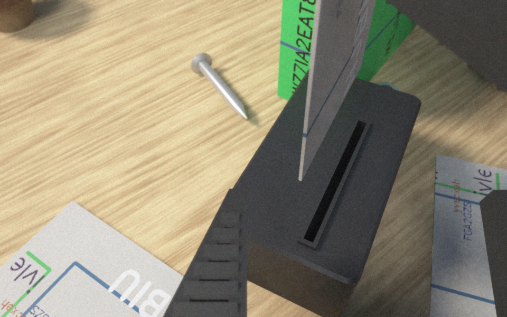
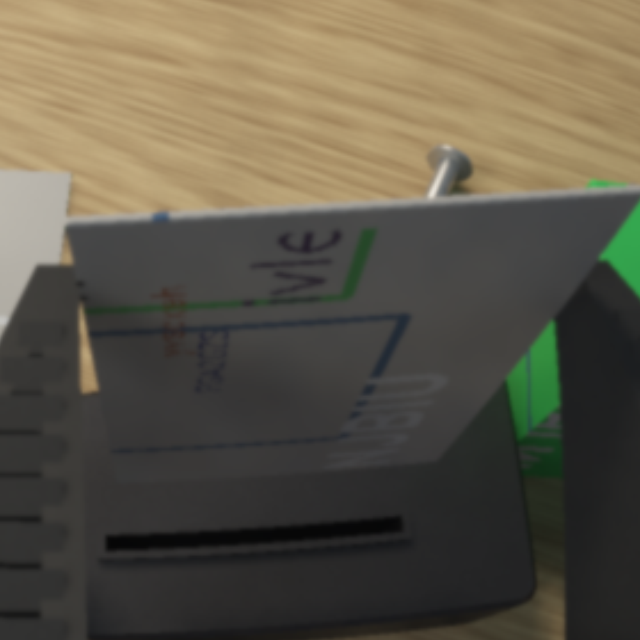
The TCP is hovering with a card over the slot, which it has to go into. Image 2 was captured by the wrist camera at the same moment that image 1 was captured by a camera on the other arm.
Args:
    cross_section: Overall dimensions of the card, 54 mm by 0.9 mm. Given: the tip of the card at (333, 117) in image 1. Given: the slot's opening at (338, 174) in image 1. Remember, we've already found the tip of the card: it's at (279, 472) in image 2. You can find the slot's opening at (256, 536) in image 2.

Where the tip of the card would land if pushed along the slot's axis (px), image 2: (266, 502)
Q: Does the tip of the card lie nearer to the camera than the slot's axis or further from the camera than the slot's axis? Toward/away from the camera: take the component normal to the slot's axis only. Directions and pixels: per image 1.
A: Further
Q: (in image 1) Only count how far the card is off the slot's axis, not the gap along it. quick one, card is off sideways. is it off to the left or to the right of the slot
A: to the left
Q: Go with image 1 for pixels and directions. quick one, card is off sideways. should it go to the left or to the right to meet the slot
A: to the right
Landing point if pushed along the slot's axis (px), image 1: (323, 163)
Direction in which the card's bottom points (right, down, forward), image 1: [0.03, 0.63, 0.78]
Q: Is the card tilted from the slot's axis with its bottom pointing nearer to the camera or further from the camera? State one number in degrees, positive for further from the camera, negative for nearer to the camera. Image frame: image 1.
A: 0
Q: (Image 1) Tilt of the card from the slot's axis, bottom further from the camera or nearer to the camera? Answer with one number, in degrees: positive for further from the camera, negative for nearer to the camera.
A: 0
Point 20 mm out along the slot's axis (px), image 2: (266, 515)
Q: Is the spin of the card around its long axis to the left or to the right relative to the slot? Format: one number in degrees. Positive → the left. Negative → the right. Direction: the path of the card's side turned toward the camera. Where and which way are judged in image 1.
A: 0
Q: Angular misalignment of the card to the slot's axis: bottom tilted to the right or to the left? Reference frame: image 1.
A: Right
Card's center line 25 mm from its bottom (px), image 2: (297, 425)
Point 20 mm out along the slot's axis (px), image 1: (348, 136)
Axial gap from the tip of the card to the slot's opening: 23.7 mm
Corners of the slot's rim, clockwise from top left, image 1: (358, 120), (366, 123), (313, 242), (303, 238)
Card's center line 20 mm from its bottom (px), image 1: (342, 65)
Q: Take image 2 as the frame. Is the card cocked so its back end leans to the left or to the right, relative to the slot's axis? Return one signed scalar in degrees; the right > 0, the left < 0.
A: 0
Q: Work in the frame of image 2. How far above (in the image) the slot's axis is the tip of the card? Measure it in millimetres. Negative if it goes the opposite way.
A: 6.4
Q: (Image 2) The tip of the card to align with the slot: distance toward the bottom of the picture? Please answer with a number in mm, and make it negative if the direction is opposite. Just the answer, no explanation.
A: 6.4
